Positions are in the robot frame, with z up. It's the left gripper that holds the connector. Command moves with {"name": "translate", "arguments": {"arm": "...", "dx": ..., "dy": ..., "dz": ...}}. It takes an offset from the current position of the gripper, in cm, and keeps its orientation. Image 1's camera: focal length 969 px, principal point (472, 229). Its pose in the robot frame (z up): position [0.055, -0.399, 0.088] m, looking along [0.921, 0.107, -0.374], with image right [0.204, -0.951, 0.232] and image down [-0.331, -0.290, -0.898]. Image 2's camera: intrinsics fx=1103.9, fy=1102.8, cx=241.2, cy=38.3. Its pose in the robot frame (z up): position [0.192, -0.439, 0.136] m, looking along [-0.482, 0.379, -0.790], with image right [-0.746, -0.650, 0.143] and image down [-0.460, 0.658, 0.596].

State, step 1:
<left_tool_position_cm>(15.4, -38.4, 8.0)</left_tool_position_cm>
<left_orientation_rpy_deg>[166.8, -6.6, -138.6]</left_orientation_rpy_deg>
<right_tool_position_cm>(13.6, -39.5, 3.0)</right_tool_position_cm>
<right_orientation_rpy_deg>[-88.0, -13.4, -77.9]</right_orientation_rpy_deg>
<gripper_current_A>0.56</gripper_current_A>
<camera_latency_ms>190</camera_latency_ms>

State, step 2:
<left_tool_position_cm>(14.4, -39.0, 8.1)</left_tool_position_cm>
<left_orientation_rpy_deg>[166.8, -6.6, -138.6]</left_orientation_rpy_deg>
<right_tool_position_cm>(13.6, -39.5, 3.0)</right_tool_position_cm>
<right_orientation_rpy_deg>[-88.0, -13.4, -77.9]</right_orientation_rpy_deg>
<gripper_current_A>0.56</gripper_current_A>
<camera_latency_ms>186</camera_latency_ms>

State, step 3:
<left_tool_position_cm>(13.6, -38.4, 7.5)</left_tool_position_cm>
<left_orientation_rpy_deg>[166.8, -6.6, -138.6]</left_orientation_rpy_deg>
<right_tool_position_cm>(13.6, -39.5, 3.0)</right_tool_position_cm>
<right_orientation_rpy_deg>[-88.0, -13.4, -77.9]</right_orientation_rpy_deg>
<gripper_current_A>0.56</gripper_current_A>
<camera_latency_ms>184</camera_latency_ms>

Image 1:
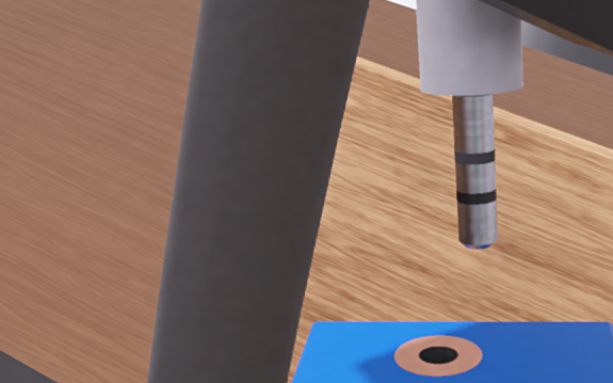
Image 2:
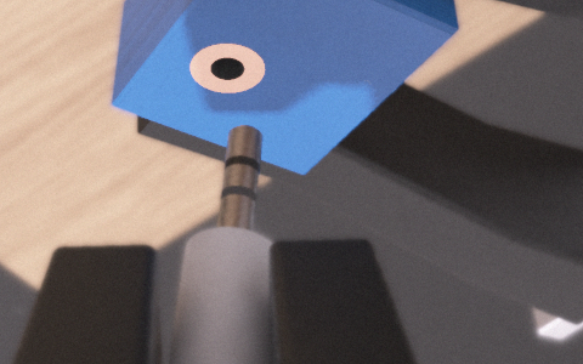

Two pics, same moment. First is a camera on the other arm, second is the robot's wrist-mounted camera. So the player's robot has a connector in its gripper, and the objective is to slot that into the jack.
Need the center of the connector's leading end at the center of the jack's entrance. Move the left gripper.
{"name": "translate", "arguments": {"arm": "left", "dx": 0.0, "dy": 0.1, "dz": -1.2}}
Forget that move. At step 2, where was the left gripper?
(14.4, -39.0, 8.1)
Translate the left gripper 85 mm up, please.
{"name": "translate", "arguments": {"arm": "left", "dx": 0.0, "dy": 0.0, "dz": 8.5}}
